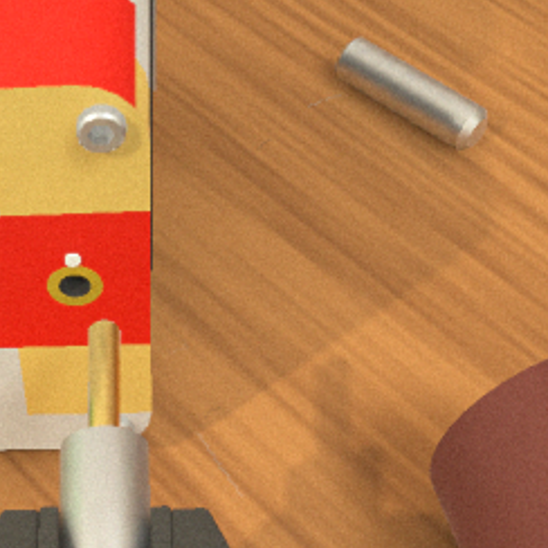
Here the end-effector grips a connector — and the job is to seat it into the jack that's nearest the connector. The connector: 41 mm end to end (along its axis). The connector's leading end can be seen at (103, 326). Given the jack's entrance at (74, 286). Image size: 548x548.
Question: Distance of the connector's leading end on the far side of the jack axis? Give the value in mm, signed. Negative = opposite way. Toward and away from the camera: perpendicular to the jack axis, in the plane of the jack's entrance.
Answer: -1.3

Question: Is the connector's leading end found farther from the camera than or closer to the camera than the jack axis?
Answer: closer

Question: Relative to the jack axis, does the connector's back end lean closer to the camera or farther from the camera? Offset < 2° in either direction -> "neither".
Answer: farther

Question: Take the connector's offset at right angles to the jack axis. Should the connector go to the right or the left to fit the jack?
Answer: It should go to the left.

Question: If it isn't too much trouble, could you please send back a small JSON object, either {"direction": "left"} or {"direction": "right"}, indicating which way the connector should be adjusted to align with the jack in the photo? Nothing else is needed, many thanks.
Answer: {"direction": "left"}
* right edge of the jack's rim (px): (91, 286)
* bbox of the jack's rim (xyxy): [58, 274, 91, 297]
